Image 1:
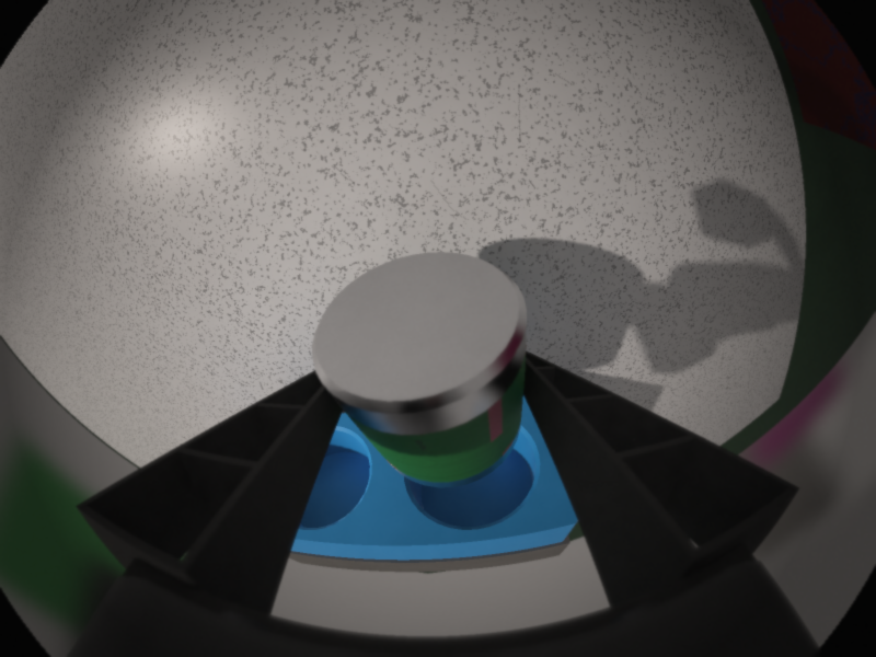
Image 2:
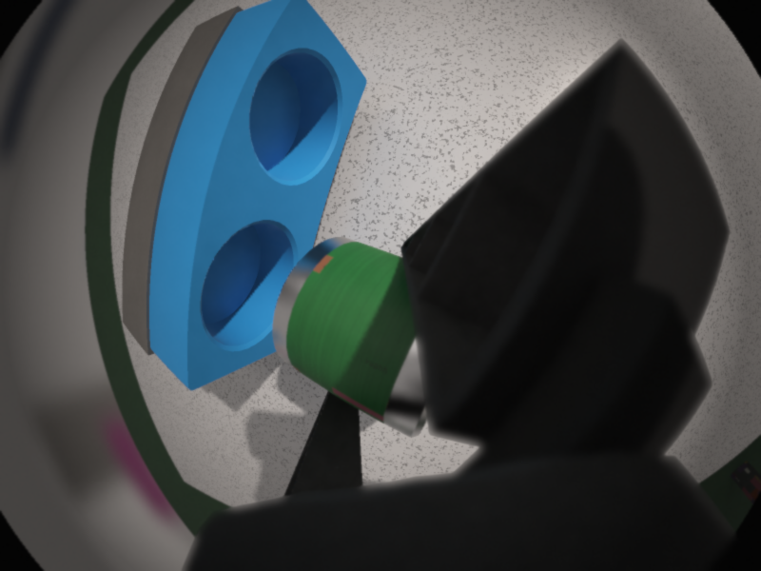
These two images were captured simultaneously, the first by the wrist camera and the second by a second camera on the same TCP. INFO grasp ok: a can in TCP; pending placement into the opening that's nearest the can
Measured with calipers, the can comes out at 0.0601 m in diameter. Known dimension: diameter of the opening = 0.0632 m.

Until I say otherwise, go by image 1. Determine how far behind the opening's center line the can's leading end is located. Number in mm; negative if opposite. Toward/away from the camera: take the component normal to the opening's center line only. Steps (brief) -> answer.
Image 1: leading end at (448, 419), opening at (470, 464)
Image 2: leading end at (321, 302), opening at (256, 288)
Let g be the gap along the axis, d the offset away from image 1's camera, and s the offset to the right in image 1
s ≈ -4.5 mm
In image 1 it looks 20.5 mm out along the axis: 0.46 g + 0.89 d + 0.03 s = 20.5
In image 2 it looks 27.7 mm out along the axis: 0.78 g + 0.52 d + 0.34 s = 27.7
Solving: g = 33.6 mm, d = 5.8 mm
=> 5.8

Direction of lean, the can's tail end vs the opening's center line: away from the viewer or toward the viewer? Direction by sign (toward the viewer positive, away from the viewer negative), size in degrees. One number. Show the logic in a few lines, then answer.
If it were straight, the can would be seen about 36° from end-on
It's seen about 29° from end-on
Its tail end leans 36 - 29 = 7° toward the viewer, so its leading end points away from the viewer
=> 7

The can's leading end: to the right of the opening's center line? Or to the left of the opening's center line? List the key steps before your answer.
Leading end at (448, 419), opening at (470, 464)
Gap along the axis ≈ 33.4 mm
Pushed straight in, it lands at (459, 456)
Its miss has a component of 9.1 px to the left
Scale that way ≈ 2.04 px/mm
Offset = 9.1 / 2.04 = 4.5 mm
=> Left

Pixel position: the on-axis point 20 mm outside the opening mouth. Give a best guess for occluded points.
(465, 444)

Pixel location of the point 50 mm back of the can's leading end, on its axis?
(421, 339)

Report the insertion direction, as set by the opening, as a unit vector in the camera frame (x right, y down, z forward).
[0.20, 0.77, 0.60]

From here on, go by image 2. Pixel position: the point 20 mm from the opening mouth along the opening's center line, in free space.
(287, 304)

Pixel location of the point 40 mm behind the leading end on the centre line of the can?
(402, 342)

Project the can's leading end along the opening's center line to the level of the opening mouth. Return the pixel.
(265, 277)
